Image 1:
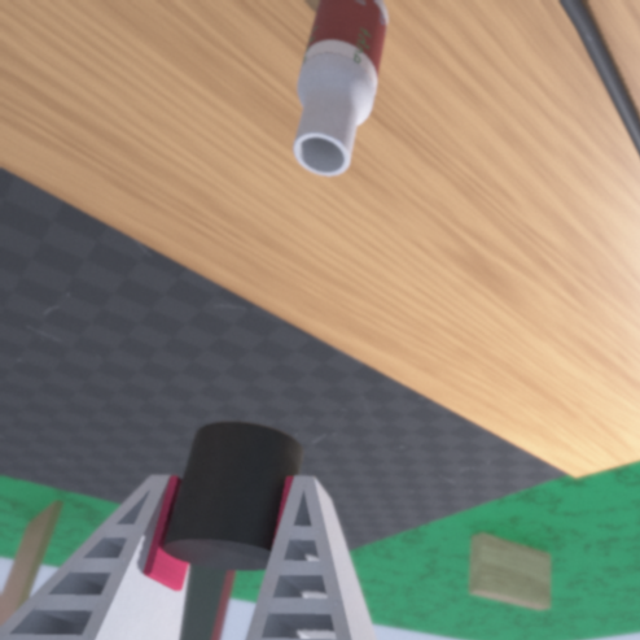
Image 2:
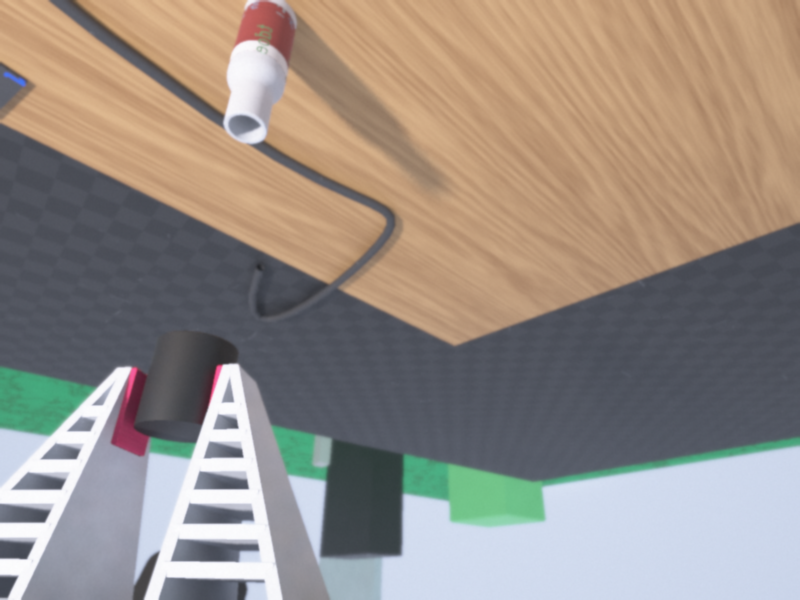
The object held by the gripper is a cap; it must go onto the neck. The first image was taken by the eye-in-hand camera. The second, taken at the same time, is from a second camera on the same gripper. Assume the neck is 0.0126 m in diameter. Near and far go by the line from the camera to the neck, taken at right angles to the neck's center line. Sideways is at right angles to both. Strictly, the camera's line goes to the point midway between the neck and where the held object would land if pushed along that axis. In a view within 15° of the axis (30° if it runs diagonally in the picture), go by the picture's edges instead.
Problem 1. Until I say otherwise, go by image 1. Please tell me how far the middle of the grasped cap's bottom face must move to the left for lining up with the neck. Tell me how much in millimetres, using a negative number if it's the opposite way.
-0.8
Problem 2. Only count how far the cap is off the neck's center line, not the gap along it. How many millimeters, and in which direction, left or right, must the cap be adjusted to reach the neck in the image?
0.8 mm, right
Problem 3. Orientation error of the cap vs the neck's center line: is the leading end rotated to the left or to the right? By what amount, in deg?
0°
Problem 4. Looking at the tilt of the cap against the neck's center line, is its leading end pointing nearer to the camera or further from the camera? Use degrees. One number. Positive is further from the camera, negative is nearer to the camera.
0
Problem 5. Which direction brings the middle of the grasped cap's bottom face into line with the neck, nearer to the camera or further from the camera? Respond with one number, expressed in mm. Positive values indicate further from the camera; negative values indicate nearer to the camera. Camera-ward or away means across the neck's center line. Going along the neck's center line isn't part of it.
-0.4
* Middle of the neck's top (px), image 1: (321, 155)
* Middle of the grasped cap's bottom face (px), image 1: (250, 443)
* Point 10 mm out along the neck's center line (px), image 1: (314, 187)
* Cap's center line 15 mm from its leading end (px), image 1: (231, 525)
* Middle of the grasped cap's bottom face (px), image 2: (198, 347)
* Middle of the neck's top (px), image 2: (245, 128)
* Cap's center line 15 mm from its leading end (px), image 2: (184, 409)
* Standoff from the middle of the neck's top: 72.6 mm
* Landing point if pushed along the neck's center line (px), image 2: (248, 127)
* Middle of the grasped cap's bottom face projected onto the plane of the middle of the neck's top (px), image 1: (317, 155)
